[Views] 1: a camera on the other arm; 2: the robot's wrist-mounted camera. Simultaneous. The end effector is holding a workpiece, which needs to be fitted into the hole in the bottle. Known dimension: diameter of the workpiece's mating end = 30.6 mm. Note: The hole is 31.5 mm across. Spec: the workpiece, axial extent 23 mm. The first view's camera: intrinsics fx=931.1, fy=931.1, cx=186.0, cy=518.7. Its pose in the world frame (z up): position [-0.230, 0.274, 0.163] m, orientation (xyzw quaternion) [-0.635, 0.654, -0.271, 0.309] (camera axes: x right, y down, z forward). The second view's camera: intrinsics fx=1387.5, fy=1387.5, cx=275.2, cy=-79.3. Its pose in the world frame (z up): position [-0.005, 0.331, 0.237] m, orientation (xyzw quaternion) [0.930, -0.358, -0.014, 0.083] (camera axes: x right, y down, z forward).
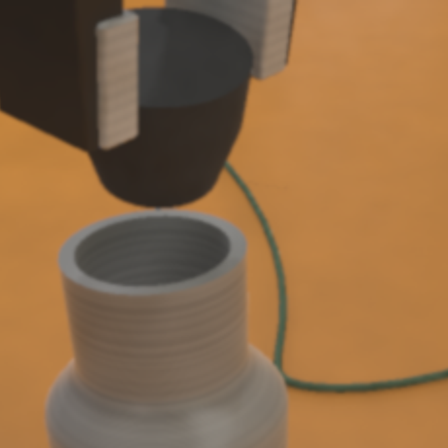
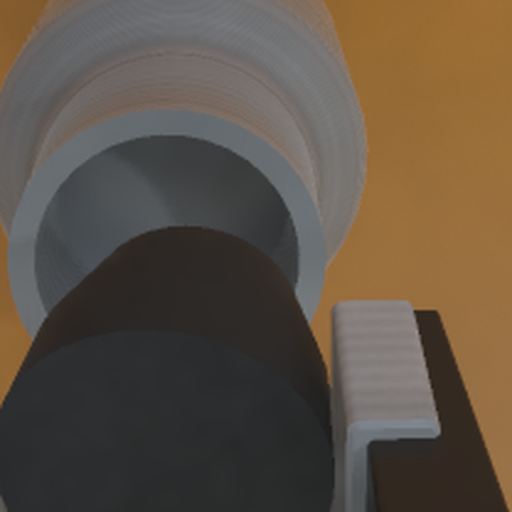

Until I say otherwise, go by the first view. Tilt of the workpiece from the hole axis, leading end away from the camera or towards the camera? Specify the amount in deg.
14° away

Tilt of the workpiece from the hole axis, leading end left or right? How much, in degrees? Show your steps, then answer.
Leading end at (158, 171)
20 mm back along its center line: (159, 69)
If it were straight, that would be at (149, 58)
The difference has a component of 8.8 px right
At about 5.72 px/mm, that's 8.8 / 5.72 = 1.5 mm
Its rear end leans asin(1.5 / 20) = 4° that way, so its leading end points left
Answer: 4° left

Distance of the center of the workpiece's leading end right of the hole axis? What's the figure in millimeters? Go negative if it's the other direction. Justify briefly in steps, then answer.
Leading end at (158, 171), hole at (152, 249)
Gap along the axis ≈ 14.5 mm
Pushed straight in, it lands at (163, 242)
Its miss has a component of 12.2 px right
Scale that way ≈ 5.0 px/mm
Offset = 12.2 / 5.0 = 2.4 mm
Answer: +2.4

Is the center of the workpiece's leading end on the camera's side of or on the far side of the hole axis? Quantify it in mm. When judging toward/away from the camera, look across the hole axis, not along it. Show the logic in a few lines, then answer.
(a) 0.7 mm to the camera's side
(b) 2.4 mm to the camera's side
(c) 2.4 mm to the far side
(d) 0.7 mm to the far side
The first view: leading end at (158, 171), hole at (152, 249)
The second view: leading end at (193, 315), hole at (167, 262)
Let g be the gap along the axis, d the offset away from the first view's camera, and s the offset to the right in the first view
s ≈ 2.4 mm
In the first view it looks 14.1 mm out along the axis: 0.91 g + 0.42 d = 14.1
In the second view it looks 5.4 mm out along the axis: 0.4 g - 0.72 d + 0.57 s = 5.4
Solving: g = 14.4 mm, d = 2.4 mm
Answer: c
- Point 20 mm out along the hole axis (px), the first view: (143, 147)
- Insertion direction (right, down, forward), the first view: [0.06, 0.75, 0.66]
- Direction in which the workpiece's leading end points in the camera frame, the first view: [-0.03, 0.58, 0.82]
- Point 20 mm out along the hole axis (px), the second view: (159, 340)
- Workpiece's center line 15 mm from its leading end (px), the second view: (173, 413)
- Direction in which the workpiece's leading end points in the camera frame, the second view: [0.08, -0.38, 0.92]
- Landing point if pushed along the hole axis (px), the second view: (196, 261)
